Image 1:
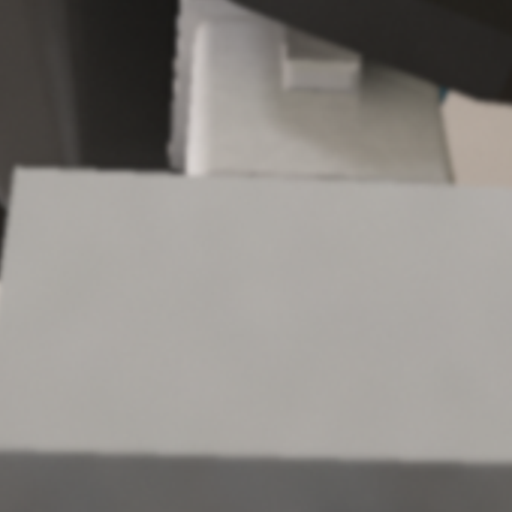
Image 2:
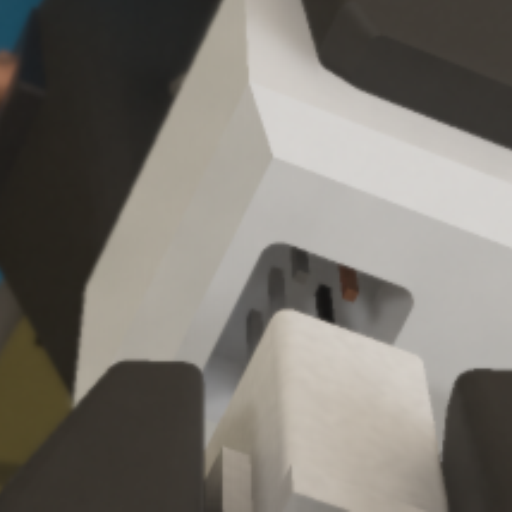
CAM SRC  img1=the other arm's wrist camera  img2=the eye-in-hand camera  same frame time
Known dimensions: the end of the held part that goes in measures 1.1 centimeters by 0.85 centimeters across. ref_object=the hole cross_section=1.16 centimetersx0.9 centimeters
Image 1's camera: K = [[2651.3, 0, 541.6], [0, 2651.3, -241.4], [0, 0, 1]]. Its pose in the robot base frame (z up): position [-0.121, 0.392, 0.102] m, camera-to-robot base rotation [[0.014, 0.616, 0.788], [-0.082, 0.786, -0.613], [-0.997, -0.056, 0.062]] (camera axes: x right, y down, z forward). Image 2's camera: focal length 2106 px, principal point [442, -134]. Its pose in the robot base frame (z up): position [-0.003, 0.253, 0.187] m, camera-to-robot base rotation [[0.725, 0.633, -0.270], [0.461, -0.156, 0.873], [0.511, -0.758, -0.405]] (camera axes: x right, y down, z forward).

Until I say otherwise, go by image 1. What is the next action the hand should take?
It's lined up and straight, so slide it straight in.
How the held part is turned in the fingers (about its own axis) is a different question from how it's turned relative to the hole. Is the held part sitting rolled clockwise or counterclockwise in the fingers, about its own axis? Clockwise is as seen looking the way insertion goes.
Clockwise
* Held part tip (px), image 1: [320, 267]
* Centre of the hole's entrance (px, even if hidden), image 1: [330, 345]
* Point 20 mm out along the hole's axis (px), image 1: [311, 117]
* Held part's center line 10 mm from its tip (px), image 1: [311, 156]
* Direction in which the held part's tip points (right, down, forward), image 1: [0.12, 0.33, -0.94]
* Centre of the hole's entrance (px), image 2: [300, 352]
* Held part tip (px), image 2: [309, 416]
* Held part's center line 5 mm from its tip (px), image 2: [313, 472]
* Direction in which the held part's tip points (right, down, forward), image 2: [-0.11, -0.32, 0.94]
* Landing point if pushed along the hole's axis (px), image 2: [303, 351]
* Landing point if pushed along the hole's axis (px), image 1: [327, 348]
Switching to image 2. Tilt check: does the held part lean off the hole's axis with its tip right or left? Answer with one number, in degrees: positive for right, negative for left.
0
